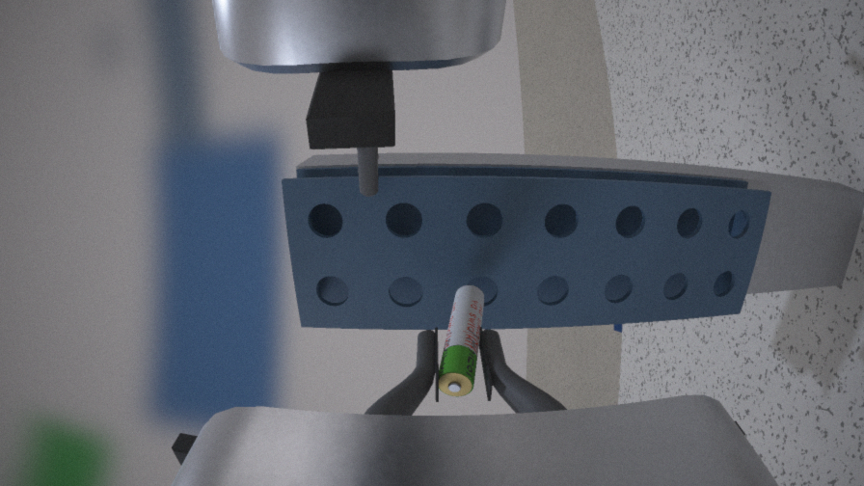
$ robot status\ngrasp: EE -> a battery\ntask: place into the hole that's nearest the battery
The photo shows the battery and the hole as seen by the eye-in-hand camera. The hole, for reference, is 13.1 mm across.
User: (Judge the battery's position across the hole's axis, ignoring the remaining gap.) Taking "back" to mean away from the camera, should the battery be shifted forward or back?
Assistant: back

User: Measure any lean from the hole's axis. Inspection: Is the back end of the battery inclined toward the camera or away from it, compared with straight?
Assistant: The back end is inclined 4° away from the camera.

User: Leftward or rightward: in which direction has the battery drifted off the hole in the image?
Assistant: Leftward

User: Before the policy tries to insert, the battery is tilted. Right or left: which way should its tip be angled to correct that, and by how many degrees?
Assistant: Left, 11 degrees
